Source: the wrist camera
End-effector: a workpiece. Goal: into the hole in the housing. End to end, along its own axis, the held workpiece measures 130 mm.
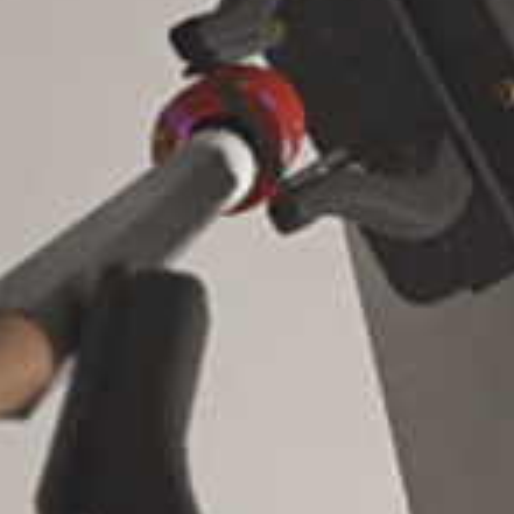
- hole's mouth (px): (219,149)
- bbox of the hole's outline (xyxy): [182, 113, 255, 185]
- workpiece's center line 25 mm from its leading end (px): (185,194)
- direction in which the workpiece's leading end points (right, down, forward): [-0.04, -0.19, 0.98]
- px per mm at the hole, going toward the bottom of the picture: 6.7
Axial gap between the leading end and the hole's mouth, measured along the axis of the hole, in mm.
Can't tell exactly when looking along the axis: probably 6 to 36 mm. A side view would settle it.
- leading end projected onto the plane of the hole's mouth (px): (240,139)
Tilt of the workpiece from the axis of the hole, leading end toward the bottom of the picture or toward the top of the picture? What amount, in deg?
1° down
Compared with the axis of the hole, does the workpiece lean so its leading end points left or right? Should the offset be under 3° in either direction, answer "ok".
ok
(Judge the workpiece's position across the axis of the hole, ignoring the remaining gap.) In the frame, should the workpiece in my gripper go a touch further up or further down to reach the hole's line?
down
